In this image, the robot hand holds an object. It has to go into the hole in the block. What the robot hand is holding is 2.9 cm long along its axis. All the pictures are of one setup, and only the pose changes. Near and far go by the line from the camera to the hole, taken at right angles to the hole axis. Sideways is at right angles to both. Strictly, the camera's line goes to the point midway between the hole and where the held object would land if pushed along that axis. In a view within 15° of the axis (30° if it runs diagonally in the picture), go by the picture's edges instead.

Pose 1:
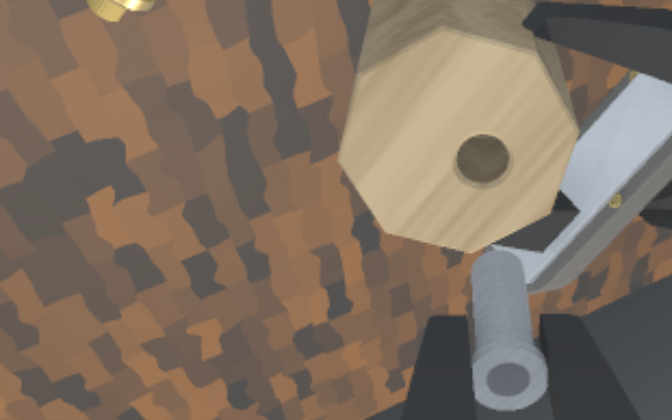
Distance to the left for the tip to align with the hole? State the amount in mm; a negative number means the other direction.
1.1
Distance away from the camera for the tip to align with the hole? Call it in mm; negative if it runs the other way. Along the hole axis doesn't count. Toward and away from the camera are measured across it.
5.9
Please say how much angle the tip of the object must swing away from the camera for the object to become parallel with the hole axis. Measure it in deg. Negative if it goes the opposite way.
5
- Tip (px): (497, 272)
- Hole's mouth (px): (482, 160)

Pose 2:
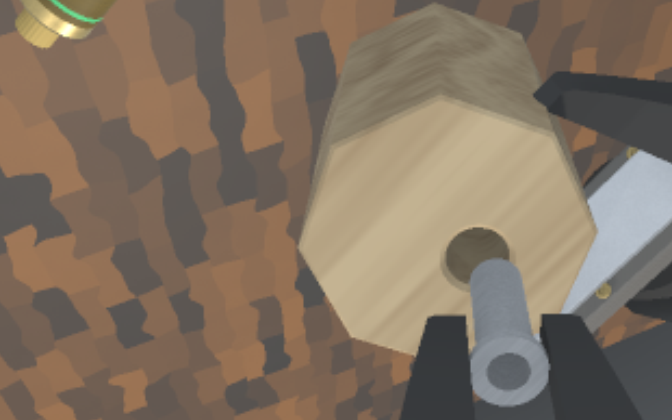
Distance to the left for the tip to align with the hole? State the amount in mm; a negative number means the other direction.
2.7
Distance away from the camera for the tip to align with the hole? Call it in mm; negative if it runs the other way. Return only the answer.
0.7
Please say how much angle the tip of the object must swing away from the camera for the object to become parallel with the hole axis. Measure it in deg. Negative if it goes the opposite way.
0
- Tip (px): (495, 282)
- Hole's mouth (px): (477, 259)

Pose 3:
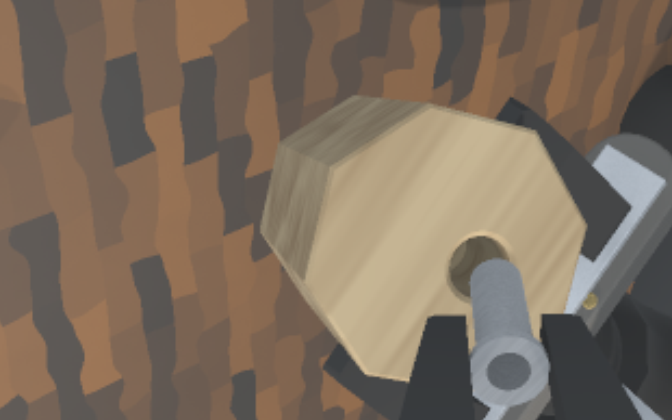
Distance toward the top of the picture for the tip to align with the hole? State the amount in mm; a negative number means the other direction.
0.9
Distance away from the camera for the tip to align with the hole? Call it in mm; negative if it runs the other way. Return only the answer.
1.3
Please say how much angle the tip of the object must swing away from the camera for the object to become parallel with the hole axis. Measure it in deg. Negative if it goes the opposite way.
-4
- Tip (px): (495, 282)
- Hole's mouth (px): (481, 268)

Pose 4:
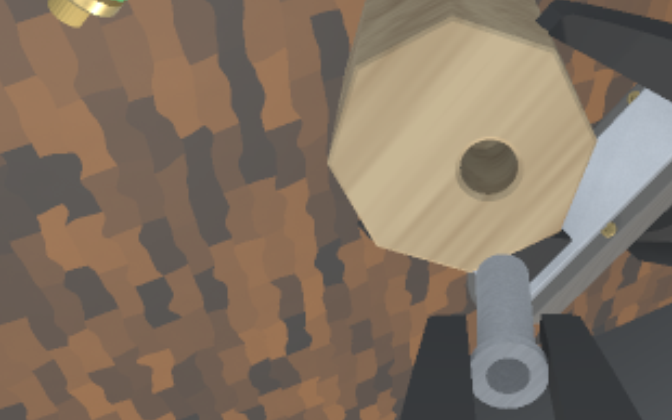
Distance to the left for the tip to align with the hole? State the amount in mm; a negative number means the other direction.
-0.8
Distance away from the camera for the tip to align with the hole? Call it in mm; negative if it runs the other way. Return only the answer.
-4.4
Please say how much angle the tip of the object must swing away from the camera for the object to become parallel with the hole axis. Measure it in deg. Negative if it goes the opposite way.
3
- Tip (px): (502, 276)
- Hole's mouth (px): (489, 169)

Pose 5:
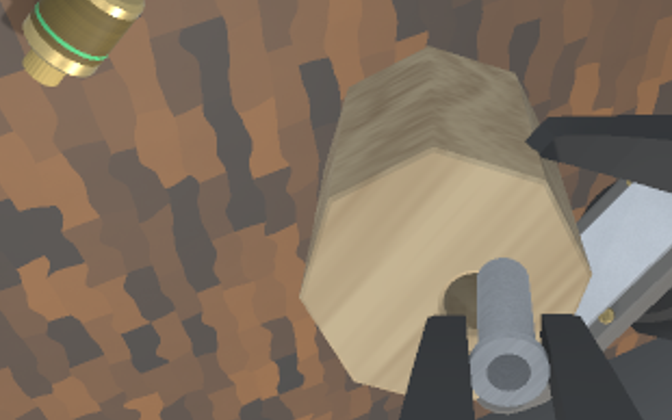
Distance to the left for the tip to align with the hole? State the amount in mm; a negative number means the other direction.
5.4
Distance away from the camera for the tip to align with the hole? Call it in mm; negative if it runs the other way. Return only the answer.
9.6
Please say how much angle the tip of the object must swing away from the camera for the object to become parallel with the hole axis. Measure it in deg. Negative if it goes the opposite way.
1
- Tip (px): (502, 281)
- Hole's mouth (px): (475, 303)
